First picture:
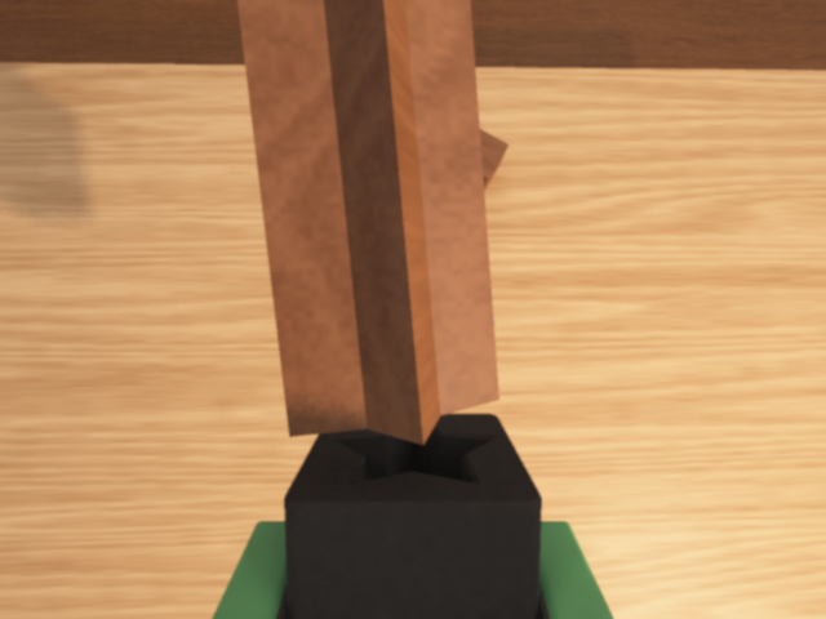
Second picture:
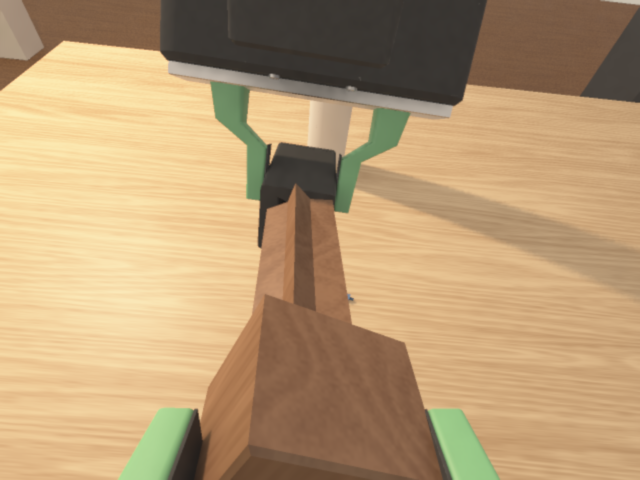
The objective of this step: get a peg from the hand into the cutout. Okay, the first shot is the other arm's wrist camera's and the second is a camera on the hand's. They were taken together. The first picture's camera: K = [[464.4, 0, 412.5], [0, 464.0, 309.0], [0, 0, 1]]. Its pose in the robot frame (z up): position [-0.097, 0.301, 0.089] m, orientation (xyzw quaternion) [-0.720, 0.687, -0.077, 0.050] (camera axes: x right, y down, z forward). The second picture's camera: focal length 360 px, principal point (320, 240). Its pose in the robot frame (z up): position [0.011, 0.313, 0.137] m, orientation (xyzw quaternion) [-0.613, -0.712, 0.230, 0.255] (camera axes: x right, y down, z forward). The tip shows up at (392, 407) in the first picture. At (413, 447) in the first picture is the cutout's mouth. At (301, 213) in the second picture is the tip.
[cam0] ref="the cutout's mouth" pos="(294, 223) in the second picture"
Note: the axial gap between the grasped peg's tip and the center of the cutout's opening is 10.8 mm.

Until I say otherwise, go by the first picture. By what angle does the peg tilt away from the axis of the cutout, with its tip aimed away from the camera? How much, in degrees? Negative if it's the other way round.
0

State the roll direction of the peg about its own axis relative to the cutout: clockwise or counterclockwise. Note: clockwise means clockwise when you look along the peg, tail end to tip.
Clockwise

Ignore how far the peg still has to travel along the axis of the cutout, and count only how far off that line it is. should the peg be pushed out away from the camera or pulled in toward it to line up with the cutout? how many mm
pushed out away from the camera, 11.9 mm

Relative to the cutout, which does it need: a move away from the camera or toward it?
away
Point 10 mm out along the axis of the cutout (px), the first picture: (413, 390)
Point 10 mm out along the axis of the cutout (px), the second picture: (292, 234)
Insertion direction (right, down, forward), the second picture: [0.04, -0.55, 0.83]

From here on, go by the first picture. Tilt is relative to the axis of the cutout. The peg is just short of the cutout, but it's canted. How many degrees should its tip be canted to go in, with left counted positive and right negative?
+5°

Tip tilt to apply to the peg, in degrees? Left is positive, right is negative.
+5°
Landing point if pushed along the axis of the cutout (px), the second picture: (303, 202)
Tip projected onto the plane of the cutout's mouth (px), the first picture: (393, 480)
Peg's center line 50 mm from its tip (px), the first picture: (357, 40)
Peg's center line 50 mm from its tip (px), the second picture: (302, 291)
